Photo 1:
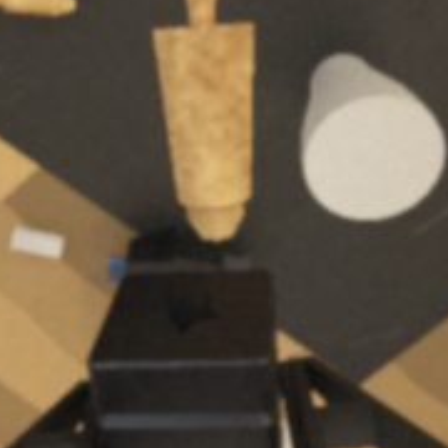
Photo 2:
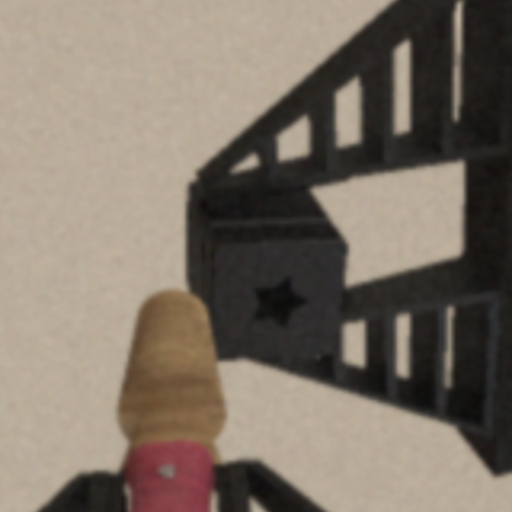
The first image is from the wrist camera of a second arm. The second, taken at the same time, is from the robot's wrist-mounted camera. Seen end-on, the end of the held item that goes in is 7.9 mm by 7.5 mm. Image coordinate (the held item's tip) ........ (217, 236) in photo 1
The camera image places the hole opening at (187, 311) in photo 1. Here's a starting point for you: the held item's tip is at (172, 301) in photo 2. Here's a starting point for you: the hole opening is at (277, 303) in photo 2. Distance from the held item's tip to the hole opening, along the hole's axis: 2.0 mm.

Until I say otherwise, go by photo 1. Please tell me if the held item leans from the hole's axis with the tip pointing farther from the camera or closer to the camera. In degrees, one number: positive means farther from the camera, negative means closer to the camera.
-7
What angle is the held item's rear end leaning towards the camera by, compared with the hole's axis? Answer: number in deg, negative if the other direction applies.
-7
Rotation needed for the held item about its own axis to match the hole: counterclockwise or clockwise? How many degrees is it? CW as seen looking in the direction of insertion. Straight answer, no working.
Clockwise, 6°
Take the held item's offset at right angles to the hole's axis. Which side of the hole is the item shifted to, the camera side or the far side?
The far side, 16.4 mm.
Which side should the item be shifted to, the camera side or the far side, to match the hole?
The camera side, 16.4 mm.
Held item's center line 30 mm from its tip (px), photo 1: (202, 22)
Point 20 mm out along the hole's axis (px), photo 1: (169, 159)
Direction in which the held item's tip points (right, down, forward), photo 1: [0.07, 0.96, 0.26]
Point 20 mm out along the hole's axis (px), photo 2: (310, 373)
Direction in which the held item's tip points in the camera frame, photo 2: [0.00, -0.43, 0.90]
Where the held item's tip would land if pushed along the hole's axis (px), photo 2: (170, 294)
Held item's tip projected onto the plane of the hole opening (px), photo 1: (218, 248)
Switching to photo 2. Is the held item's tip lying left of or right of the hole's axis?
Left
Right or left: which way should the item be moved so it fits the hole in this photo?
right
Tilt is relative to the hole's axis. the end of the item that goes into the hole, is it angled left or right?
right
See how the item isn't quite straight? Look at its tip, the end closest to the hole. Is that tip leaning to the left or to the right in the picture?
Right
